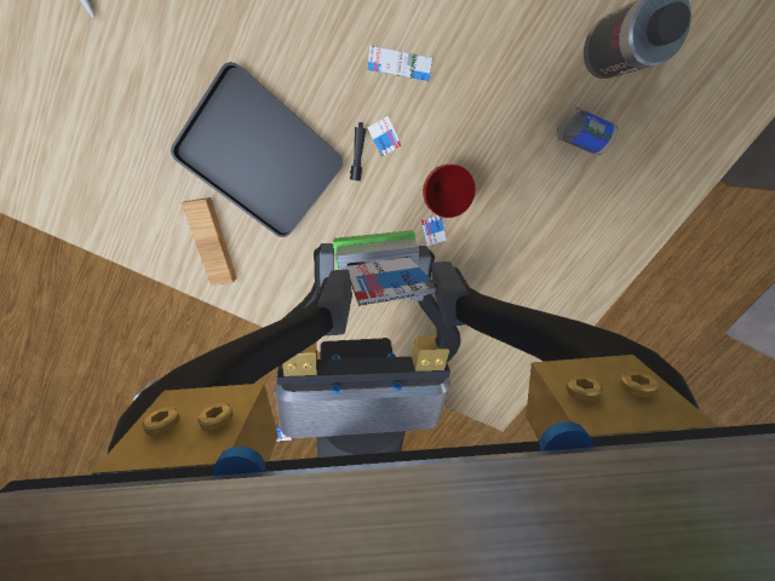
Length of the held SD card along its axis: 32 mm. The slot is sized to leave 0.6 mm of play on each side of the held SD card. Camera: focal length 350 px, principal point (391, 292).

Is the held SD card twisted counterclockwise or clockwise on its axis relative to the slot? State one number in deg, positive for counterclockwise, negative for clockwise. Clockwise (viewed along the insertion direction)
0
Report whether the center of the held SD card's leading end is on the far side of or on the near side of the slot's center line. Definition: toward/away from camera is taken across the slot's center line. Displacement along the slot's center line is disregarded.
Near side
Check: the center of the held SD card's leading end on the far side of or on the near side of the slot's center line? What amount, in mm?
Near side, 3.0 mm
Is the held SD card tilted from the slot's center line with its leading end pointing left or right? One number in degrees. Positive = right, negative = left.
-6
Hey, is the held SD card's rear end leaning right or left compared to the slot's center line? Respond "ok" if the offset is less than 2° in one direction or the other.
Right
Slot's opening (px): (379, 263)
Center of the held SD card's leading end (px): (378, 264)
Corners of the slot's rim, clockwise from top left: (347, 263), (410, 256), (410, 264), (348, 271)
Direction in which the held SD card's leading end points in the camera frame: [-0.23, -0.36, 0.90]
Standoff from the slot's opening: 9.4 mm
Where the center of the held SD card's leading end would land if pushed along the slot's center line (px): (376, 257)
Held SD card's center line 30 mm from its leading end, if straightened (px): (387, 295)
